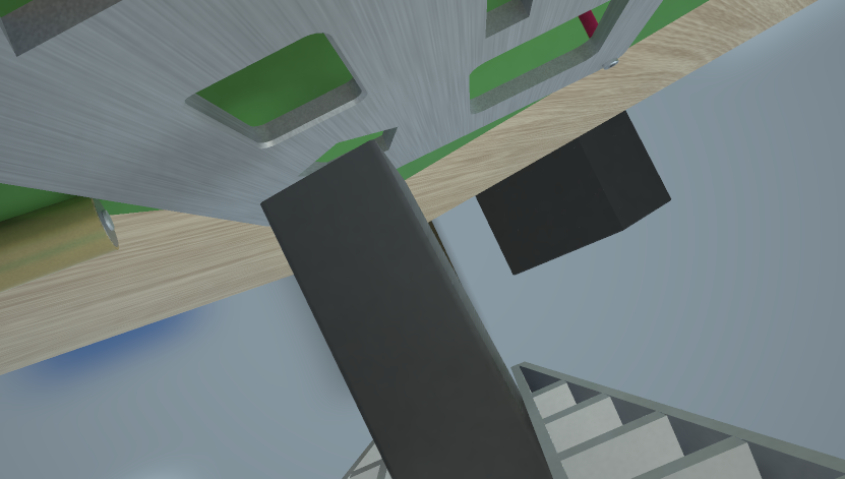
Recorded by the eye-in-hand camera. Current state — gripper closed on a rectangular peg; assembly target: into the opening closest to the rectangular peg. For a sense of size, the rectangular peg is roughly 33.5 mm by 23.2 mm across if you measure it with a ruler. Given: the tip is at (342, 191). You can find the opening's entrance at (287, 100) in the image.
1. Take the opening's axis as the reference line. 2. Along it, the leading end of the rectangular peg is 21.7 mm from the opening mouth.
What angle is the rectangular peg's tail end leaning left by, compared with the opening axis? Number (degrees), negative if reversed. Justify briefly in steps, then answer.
Tip at (342, 191)
50 mm back along its center line: (461, 421)
If it were straight, that would be at (447, 422)
The difference has a component of 12.2 px right
At about 5.3 px/mm, that's 12.2 / 5.3 = 2.3 mm
Its tail end leans asin(2.3 / 50) = 3° that way, so its tip points left
Answer: -3
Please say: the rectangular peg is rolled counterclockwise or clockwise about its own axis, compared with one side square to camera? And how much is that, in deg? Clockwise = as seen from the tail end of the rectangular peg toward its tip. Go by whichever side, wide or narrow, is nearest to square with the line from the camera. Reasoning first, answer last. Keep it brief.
Across its tip, its midline runs from (293, 219) to (392, 163)
Square to the camera, that would run from (290, 217) to (393, 166)
So it's rolled about 9° counterclockwise
Answer: Counterclockwise, 9°
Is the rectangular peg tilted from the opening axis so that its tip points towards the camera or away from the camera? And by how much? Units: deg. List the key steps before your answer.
If it were straight, the rectangular peg would be seen about 78° from end-on
It's seen about 72° from end-on
Its tail end leans 78 - 72 = 6° towards the camera, so its tip points away from the camera
Answer: Away, 6°
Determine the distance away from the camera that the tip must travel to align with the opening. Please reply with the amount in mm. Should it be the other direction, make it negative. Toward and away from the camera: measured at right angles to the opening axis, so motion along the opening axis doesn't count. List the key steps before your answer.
Tip at (342, 191), opening at (287, 100)
Gap along the axis ≈ 21.7 mm
Pushed straight in, it lands at (299, 97)
Its miss has a component of 1.6 px away from the camera
Scale that way ≈ 1.97 px/mm
Offset = 1.6 / 1.97 = 0.8 mm
Answer: -0.8
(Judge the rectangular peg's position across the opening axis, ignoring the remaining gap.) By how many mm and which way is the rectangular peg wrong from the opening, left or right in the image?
2.5 mm right
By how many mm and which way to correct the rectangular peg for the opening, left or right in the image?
2.5 mm left
